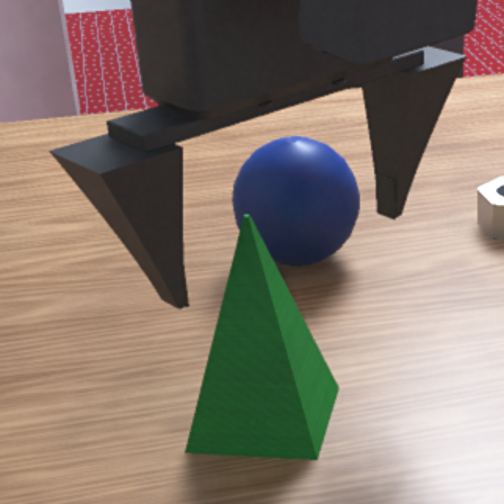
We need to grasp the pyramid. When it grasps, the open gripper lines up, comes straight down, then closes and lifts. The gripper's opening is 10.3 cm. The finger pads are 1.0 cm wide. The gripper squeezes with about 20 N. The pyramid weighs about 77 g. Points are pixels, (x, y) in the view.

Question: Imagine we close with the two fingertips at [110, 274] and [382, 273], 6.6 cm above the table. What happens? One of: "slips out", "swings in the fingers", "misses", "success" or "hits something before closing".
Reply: success
